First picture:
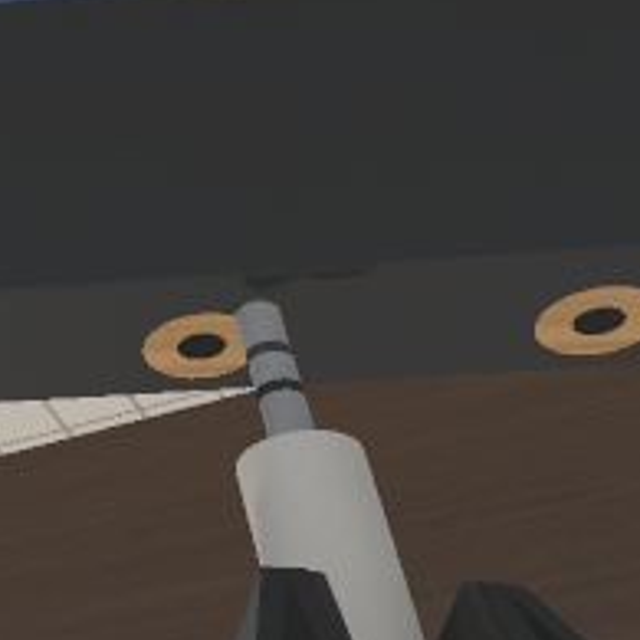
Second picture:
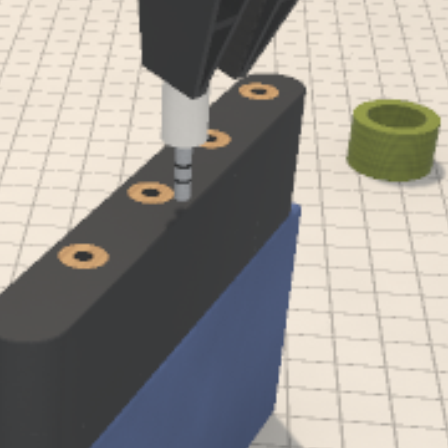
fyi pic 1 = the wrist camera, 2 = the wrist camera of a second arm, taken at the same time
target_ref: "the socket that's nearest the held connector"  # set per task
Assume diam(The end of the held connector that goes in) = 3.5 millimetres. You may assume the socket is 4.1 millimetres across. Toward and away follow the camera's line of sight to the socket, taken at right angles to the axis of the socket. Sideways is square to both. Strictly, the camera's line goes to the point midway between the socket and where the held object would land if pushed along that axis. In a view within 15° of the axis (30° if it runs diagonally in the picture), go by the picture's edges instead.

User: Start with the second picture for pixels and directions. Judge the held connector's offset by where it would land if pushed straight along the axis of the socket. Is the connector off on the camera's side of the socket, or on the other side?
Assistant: the camera's side
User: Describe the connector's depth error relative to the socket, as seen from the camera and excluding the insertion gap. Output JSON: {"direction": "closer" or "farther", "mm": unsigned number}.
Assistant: {"direction": "closer", "mm": 6.6}
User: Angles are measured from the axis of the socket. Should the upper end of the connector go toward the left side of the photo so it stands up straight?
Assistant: No
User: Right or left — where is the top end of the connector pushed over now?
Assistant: It is pushed over to the left.
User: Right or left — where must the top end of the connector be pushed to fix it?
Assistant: It must be pushed to the right.
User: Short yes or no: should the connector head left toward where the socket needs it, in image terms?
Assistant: Yes
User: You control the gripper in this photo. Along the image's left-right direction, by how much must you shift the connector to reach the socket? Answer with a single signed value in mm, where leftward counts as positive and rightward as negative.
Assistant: +6.7 mm
